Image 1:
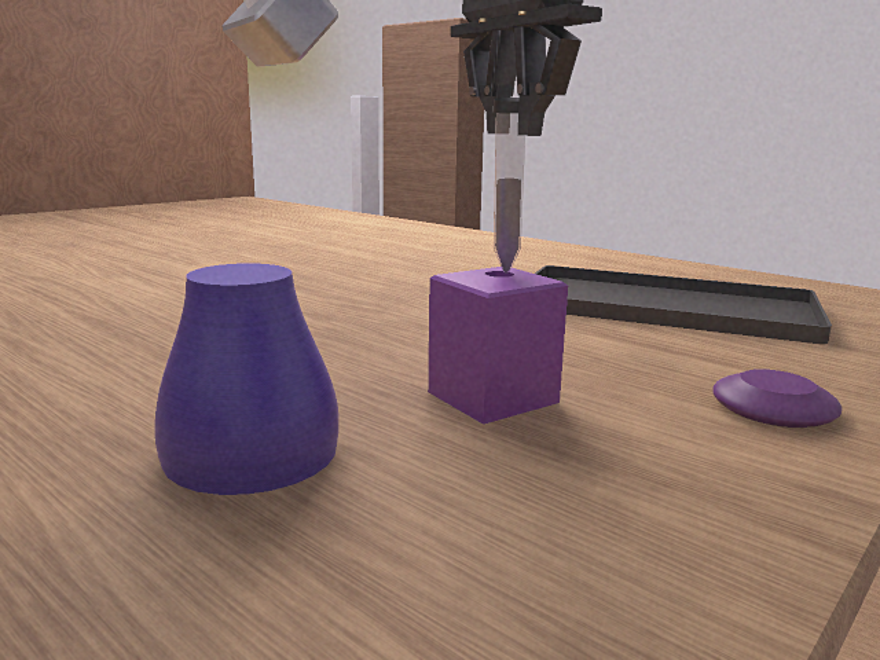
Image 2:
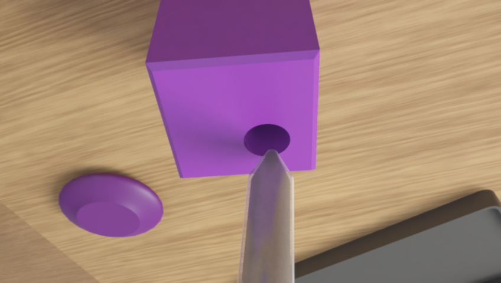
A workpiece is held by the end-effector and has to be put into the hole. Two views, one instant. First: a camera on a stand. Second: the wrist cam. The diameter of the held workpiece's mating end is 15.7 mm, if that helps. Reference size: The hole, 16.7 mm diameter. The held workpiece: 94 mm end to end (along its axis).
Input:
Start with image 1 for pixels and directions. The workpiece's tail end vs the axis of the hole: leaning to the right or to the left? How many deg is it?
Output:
left, 1°
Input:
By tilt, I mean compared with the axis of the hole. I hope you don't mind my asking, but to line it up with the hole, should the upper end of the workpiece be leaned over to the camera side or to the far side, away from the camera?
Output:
Far side
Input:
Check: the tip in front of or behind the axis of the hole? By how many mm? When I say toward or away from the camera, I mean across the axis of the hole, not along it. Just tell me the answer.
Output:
behind, 5.2 mm
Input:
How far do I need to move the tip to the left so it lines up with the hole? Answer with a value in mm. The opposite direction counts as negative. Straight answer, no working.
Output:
3.9
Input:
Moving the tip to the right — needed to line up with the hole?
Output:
no
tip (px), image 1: [506, 271]
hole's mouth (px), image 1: [499, 274]
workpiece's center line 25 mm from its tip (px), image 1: [507, 229]
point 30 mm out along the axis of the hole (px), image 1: [501, 221]
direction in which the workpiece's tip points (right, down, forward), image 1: [0.01, 0.92, 0.40]
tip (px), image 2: [272, 153]
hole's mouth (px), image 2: [266, 140]
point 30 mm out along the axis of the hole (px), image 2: [270, 210]
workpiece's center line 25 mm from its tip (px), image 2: [269, 205]
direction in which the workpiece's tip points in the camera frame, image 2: [0.07, -0.66, 0.75]
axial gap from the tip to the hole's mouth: 0.4 mm
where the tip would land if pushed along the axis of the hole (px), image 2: [272, 152]
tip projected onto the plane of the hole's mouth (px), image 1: [506, 272]
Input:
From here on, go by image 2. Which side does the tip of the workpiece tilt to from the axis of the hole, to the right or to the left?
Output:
right
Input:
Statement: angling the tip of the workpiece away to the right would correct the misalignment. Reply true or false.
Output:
false
